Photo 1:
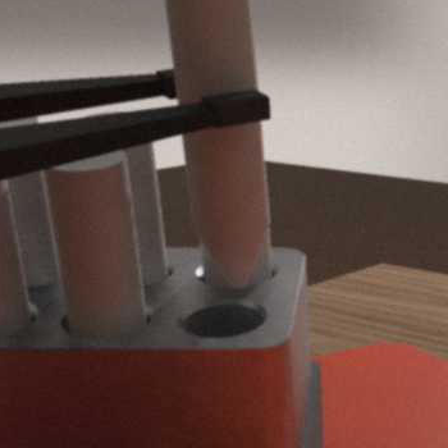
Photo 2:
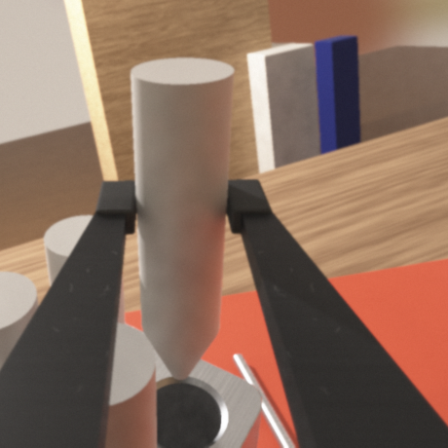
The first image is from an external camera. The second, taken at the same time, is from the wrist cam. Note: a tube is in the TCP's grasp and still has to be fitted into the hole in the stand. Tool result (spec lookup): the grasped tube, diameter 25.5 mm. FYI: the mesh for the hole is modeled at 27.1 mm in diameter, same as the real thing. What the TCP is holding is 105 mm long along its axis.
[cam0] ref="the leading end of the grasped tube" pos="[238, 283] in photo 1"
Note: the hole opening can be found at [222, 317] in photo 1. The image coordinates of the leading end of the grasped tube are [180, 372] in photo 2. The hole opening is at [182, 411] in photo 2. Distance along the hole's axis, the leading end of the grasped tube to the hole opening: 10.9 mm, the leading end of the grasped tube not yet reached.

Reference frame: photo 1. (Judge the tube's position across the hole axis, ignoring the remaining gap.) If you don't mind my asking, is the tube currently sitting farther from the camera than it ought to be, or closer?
farther
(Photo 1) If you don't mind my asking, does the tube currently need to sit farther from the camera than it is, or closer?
closer
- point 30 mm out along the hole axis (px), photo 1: [215, 238]
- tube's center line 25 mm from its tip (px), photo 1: [231, 217]
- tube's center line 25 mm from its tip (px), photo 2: [180, 317]
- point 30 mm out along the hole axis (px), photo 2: [183, 345]
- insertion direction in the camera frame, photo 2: [0.02, 0.90, 0.44]
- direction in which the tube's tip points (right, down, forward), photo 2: [0.03, 0.89, 0.45]
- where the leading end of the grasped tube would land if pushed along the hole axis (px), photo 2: [179, 394]
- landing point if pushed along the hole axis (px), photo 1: [240, 311]
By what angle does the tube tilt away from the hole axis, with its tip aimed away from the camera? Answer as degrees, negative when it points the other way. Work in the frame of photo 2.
+1
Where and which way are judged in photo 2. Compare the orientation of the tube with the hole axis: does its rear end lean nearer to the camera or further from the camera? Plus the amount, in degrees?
1 deg nearer
